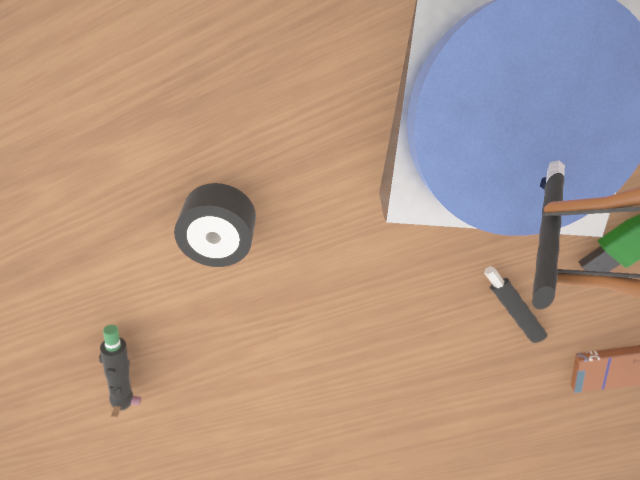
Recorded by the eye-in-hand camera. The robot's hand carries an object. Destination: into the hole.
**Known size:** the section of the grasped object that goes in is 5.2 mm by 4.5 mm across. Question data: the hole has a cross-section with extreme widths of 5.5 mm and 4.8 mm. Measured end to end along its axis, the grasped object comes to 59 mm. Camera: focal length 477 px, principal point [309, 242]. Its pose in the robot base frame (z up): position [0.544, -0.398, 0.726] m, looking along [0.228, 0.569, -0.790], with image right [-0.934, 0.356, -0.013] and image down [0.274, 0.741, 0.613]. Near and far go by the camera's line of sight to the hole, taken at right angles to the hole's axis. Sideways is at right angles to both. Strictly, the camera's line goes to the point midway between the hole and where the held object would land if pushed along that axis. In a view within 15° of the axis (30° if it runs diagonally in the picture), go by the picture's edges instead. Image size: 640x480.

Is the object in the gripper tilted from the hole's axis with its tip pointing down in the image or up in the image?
up
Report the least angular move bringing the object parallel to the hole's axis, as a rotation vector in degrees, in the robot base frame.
[13, -30, -6]
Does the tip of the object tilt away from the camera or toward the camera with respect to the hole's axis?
away
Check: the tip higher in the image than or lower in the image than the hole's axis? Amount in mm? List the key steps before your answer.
Tip at [556, 166], hole at [547, 182]
Gap along the axis ≈ 3.4 mm
Pushed straight in, it lands at [551, 164]
Its miss has a component of 18.4 px up in the image
Scale that way ≈ 3.16 px/mm
Offset = 18.4 / 3.16 = 5.8 mm
Answer: higher, 5.8 mm
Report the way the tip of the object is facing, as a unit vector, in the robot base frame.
[-0.39, 0.03, -0.92]
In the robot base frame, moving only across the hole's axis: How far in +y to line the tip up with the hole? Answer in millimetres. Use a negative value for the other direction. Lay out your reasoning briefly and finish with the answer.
Move down in the image ≈ 5.8 mm, along [0.69, 0.67, 0.27]
Move away from the camera ≈ 2.5 mm, along [-0.71, 0.69, 0.10]
y: 5.8 × 0.67 + 2.5 × 0.69 = 5.6 mm
Answer: +5.6
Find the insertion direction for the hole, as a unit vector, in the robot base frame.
[0.12, 0.26, -0.96]
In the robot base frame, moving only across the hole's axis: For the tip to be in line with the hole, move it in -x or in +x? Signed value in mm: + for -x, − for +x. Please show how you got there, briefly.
Move down in the image ≈ 5.8 mm, along [0.69, 0.67, 0.27]
Move away from the camera ≈ 2.5 mm, along [-0.71, 0.69, 0.10]
x: 5.8 × 0.69 + 2.5 × -0.71 = 2.2 mm
Answer: -2.2
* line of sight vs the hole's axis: 30 degrees
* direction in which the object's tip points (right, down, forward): [0.39, -0.65, 0.65]
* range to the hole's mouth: 18.2 cm
